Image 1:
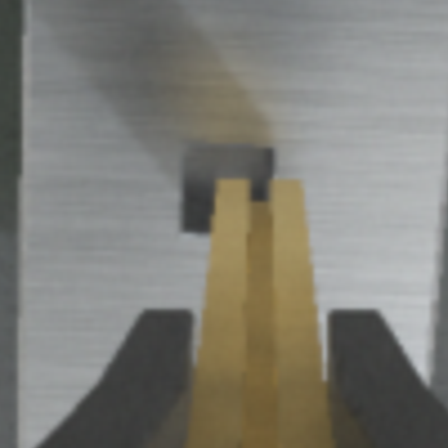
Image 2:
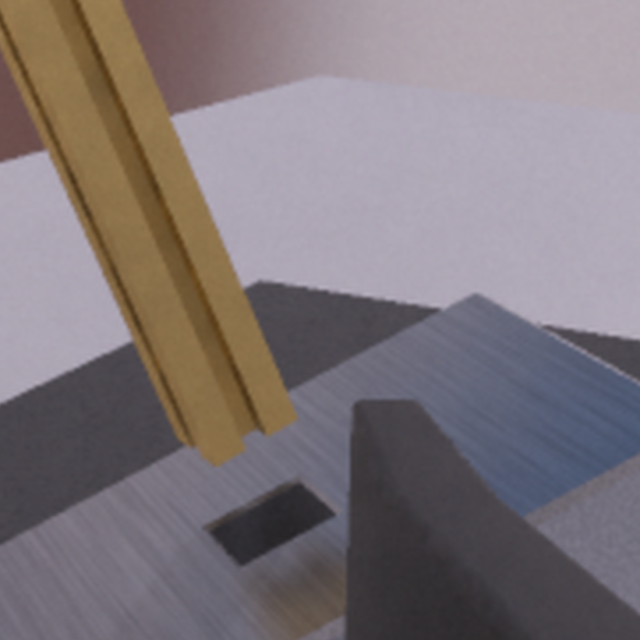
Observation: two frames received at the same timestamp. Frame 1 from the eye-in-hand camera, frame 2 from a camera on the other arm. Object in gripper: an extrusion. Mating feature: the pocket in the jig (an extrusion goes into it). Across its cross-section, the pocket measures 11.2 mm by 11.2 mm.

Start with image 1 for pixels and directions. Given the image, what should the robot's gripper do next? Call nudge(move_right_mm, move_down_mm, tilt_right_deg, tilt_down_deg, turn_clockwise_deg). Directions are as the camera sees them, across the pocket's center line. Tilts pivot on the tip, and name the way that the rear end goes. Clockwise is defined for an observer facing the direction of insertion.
nudge(-3.7, -1.5, 2, 1, 4)
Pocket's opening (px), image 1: x=228, y=192
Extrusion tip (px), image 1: x=260, y=220
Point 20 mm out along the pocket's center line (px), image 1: x=232, y=229
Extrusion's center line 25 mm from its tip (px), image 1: x=260, y=270
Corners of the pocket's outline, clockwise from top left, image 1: x=185, y=145, x=276, y=149, x=270, y=238, x=181, y=234
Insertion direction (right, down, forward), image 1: [-0.04, -0.32, 0.95]
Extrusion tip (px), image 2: x=237, y=429
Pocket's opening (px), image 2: x=270, y=519
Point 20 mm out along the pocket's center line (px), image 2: x=198, y=355
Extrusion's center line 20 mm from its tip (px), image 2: x=164, y=264
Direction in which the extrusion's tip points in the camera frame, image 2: [0.38, 0.80, 0.46]
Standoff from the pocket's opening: 9.2 mm
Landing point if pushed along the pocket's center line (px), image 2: x=269, y=502
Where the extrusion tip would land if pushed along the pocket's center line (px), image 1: x=257, y=204
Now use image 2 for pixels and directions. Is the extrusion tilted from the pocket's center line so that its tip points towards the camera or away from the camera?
Away
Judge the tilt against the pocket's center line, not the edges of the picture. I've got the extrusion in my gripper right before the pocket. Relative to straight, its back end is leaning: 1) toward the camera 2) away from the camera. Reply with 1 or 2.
1
